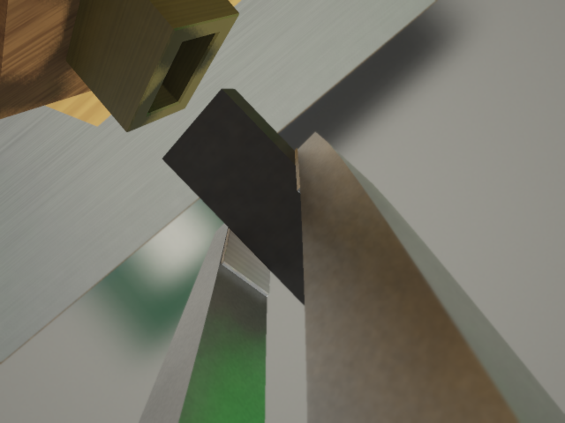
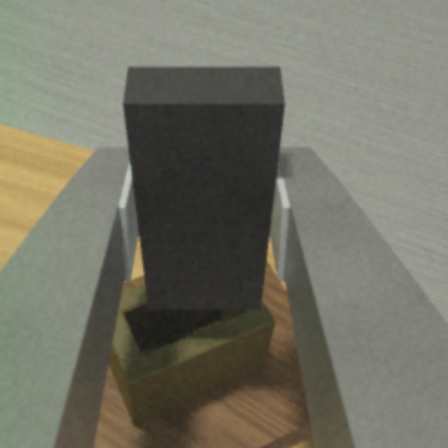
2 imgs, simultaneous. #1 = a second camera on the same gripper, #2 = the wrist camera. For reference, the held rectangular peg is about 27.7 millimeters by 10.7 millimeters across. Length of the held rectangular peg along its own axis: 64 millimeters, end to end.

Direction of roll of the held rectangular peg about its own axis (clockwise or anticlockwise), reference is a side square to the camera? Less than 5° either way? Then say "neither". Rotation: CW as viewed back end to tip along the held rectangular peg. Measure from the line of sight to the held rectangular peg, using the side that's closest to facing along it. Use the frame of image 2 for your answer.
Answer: neither
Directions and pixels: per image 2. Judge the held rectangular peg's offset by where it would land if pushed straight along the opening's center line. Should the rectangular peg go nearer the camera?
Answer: No
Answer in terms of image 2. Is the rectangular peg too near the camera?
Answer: Yes
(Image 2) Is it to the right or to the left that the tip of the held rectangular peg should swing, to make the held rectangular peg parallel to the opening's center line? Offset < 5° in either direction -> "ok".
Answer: ok
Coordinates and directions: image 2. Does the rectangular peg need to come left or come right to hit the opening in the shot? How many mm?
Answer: Left, 5 mm
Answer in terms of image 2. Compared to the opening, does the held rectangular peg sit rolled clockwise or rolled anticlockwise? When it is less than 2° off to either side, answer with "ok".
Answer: clockwise
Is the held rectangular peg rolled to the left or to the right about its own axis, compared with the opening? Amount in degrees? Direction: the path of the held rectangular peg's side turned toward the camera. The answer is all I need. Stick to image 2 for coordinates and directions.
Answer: left, 26°
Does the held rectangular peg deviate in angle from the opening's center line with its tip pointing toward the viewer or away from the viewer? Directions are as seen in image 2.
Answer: toward
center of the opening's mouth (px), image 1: [180, 76]
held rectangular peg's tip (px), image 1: [198, 123]
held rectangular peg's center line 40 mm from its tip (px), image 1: [293, 221]
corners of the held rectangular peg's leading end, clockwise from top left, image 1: [221, 88], [234, 88], [178, 154], [161, 158]
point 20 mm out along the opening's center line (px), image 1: [224, 127]
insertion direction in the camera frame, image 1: [-0.65, -0.76, 0.02]
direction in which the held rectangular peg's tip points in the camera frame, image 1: [-0.69, -0.72, -0.01]
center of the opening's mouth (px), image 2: [185, 311]
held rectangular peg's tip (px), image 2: [204, 291]
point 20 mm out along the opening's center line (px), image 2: [186, 270]
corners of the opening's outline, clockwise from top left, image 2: [122, 311], [224, 272], [246, 310], [141, 354]
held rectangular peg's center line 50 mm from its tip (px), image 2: [204, 143]
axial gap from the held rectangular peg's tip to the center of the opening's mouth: 0.014 m
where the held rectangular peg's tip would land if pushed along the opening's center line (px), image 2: [202, 318]
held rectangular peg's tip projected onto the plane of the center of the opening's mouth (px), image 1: [167, 87]
